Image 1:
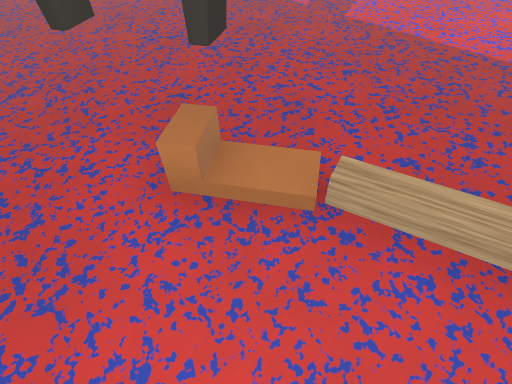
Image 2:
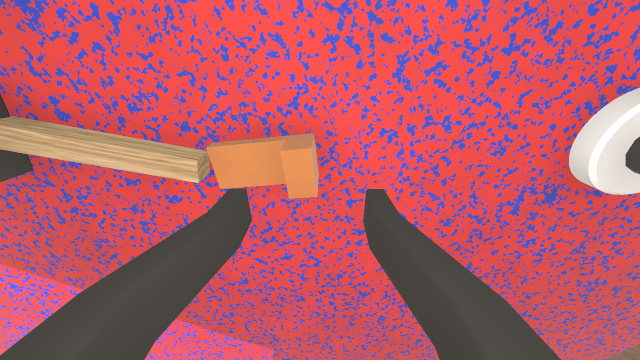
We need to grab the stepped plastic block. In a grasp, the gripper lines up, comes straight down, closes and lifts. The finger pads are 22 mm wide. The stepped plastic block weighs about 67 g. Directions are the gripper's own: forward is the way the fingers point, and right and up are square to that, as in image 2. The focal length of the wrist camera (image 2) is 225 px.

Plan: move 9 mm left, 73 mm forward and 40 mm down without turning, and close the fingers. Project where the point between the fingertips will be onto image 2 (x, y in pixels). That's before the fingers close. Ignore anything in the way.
(303, 198)

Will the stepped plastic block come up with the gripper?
No.
